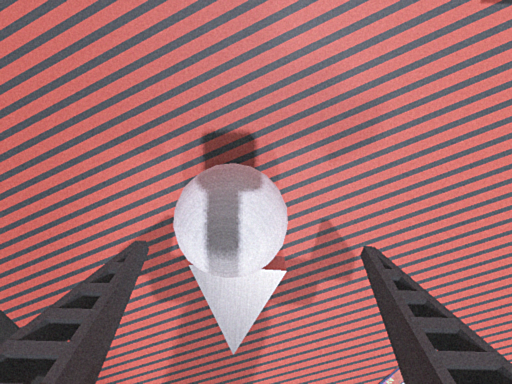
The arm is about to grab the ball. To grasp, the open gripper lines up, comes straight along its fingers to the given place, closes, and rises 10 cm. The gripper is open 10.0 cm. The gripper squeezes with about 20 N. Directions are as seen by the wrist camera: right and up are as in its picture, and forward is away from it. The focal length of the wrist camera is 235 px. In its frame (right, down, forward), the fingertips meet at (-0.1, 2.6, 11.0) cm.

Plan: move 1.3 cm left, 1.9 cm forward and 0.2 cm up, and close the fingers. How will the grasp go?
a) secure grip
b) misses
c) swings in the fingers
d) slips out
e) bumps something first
a

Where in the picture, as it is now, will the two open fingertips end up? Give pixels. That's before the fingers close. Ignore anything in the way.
(139, 234) and (322, 238)

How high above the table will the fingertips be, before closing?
3.7 cm

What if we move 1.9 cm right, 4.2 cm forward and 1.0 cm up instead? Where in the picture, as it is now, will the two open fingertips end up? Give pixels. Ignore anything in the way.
(207, 215) and (362, 219)

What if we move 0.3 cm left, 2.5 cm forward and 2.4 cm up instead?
(163, 193) and (338, 198)

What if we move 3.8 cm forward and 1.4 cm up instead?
(175, 208) and (334, 212)
